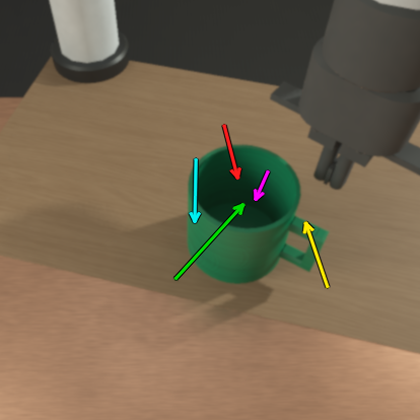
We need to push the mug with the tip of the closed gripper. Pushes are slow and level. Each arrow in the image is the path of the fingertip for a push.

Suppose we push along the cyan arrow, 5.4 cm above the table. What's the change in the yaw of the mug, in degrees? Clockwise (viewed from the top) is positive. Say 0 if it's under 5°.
-45

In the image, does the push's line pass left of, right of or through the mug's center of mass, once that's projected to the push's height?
Left of it

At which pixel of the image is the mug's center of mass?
[244, 223]

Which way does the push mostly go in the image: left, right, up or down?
down

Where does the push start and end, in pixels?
From [195, 159] to [194, 221]
